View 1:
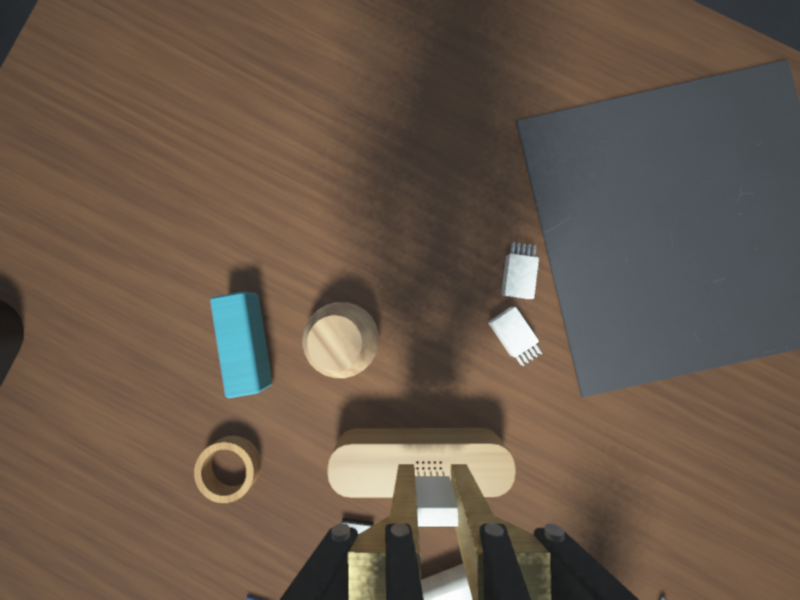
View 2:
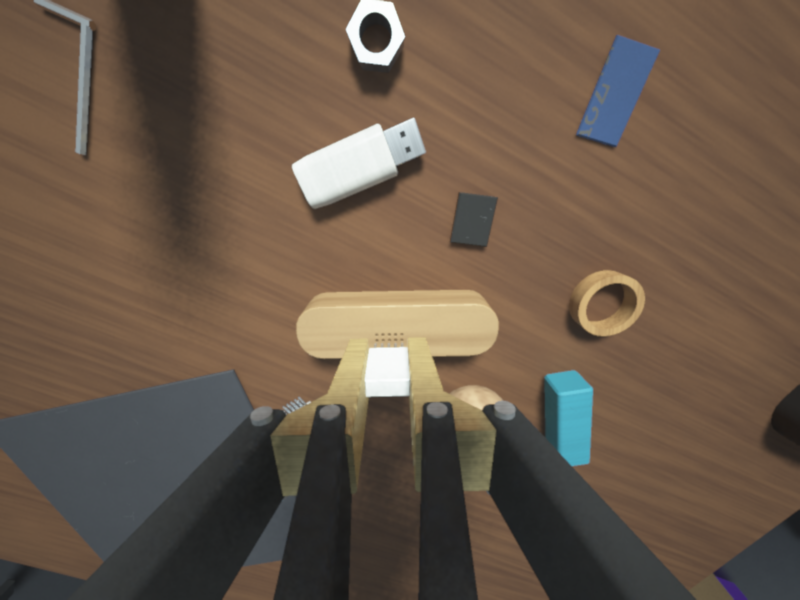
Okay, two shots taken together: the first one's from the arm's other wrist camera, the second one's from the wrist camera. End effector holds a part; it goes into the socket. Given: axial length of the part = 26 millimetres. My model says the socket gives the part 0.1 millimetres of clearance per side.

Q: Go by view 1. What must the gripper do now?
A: It's lined up and straight, so push it straight in.
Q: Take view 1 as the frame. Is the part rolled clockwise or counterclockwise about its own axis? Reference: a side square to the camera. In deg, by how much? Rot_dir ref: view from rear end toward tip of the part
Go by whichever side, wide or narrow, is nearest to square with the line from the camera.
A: Clockwise, 9 degrees
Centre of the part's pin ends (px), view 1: (430, 475)
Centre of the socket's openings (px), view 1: (429, 465)
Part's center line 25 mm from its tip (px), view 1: (437, 515)
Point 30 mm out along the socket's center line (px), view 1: (436, 509)
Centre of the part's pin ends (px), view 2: (388, 346)
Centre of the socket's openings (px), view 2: (389, 337)
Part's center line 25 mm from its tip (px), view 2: (387, 387)
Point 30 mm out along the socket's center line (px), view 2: (387, 381)
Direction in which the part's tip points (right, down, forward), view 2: [-0.02, -0.36, 0.93]
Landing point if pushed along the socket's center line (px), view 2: (389, 337)
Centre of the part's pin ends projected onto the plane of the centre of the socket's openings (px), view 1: (429, 465)
